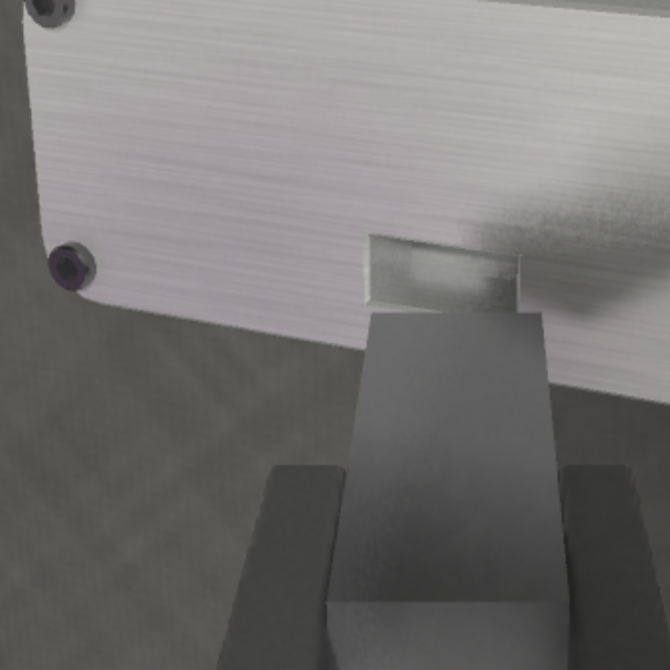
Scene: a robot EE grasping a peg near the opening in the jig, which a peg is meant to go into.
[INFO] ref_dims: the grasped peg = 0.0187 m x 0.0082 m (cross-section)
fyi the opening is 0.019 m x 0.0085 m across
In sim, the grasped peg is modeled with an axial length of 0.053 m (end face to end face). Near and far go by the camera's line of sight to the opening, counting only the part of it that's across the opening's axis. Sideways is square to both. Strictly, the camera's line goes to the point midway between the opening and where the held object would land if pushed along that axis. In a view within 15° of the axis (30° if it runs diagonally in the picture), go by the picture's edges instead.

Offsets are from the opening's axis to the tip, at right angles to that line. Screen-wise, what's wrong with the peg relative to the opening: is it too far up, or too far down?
It's too far down on the screen.
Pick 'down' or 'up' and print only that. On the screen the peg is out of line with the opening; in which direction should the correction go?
up
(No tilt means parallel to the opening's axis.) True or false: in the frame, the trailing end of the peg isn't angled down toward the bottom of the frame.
False
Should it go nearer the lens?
No
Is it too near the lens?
Yes
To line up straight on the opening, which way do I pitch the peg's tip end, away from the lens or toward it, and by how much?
Toward the lens, 14°
